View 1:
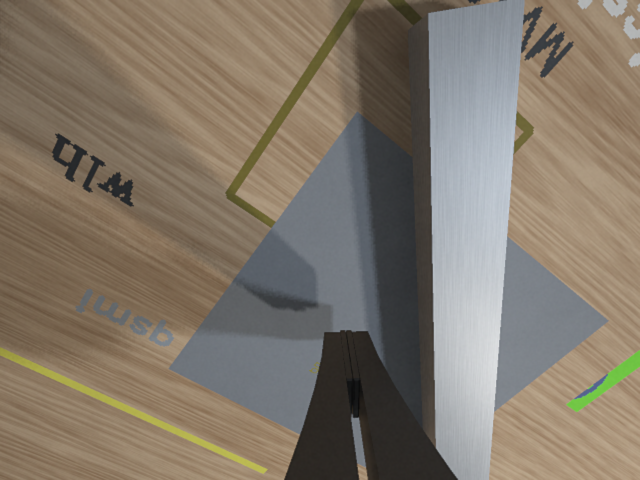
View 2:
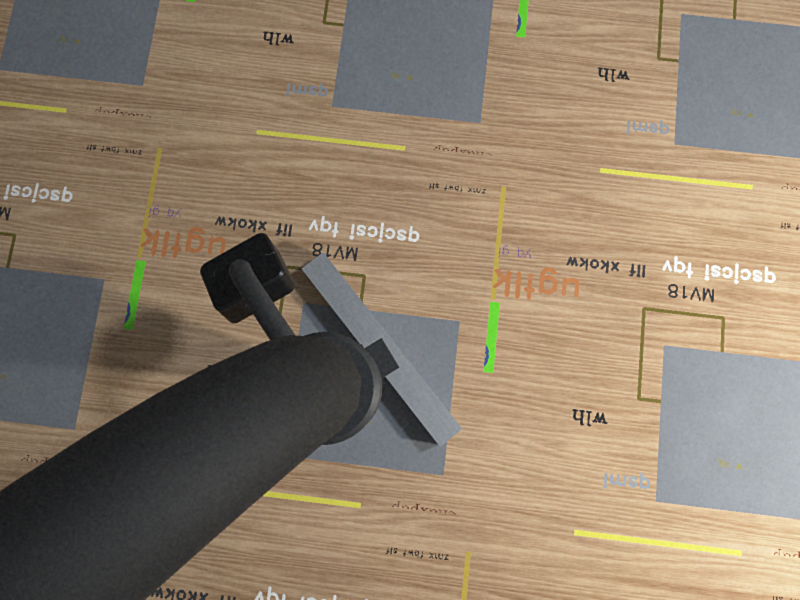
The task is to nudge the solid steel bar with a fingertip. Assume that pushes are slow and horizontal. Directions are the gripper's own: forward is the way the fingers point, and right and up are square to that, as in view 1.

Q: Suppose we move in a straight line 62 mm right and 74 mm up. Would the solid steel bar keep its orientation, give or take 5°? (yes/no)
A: no
